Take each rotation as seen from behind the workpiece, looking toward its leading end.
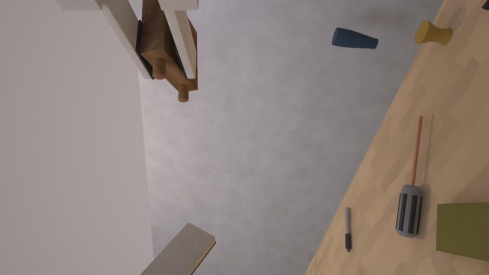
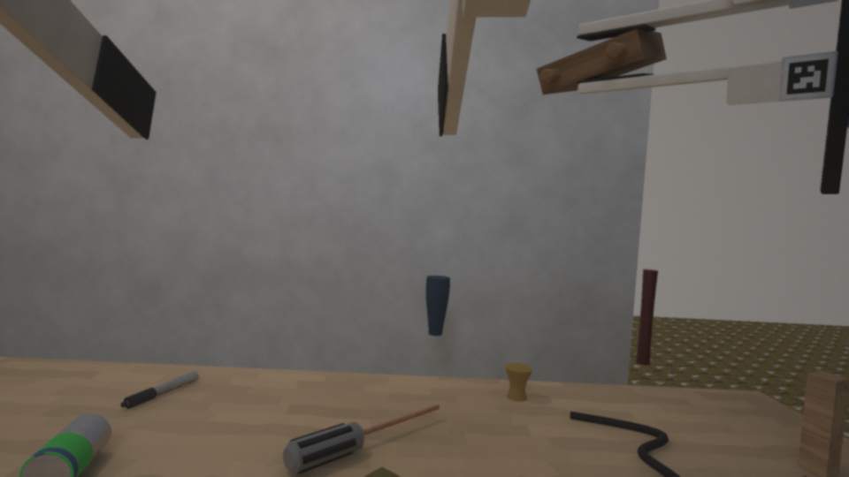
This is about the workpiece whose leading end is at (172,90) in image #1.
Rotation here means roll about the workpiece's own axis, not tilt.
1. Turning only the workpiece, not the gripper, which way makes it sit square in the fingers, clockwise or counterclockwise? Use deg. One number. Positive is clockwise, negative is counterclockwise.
-13
